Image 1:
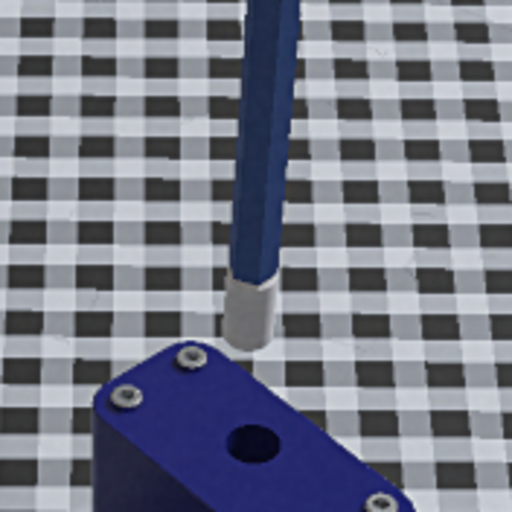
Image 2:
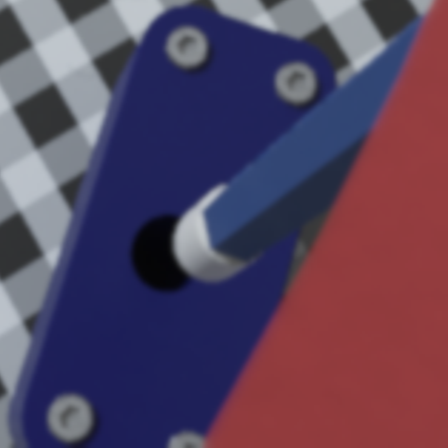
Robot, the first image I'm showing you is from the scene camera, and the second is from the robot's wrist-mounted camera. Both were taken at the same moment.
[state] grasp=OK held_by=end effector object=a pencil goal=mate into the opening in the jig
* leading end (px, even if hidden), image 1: [247, 337]
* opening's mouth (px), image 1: [253, 444]
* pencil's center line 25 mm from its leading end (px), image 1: [256, 217]
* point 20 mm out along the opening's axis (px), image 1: [257, 349]
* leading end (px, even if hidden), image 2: [209, 244]
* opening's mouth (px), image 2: [167, 253]
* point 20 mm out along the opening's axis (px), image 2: [189, 237]
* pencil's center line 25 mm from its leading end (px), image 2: [259, 206]
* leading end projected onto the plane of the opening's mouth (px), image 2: [182, 261]
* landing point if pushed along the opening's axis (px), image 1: [242, 448]
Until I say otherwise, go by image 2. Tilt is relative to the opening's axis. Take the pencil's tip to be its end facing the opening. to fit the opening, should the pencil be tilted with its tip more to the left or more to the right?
right
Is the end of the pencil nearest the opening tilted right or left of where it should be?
left
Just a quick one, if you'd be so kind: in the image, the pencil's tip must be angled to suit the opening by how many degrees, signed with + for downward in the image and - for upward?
-3.0°
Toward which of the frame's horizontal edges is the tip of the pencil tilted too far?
Toward the bottom edge
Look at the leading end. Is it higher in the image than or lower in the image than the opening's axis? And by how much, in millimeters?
0.9 mm lower
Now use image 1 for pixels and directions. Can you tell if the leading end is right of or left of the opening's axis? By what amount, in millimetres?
1.6 mm left
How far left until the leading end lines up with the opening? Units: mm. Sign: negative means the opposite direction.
-1.6
